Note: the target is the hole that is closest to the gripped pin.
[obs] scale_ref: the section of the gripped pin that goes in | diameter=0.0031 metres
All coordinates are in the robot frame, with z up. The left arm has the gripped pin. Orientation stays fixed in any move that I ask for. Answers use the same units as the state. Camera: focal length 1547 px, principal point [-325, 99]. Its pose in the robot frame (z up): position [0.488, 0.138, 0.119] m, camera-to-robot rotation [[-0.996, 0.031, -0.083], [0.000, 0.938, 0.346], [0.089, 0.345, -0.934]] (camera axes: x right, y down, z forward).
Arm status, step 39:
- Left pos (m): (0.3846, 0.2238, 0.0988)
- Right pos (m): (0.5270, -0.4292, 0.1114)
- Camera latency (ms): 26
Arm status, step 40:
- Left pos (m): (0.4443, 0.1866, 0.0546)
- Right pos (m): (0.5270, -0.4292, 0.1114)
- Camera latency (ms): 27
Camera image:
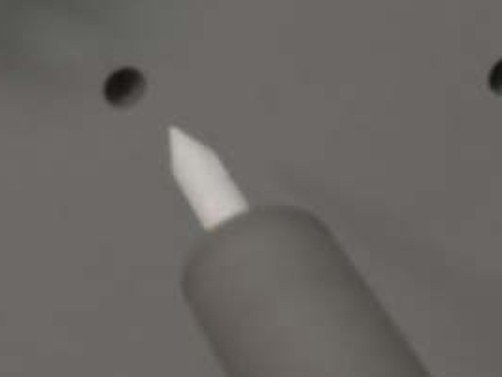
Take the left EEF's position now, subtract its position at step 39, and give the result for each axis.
(0.0597, -0.0372, -0.0442)
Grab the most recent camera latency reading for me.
27 ms
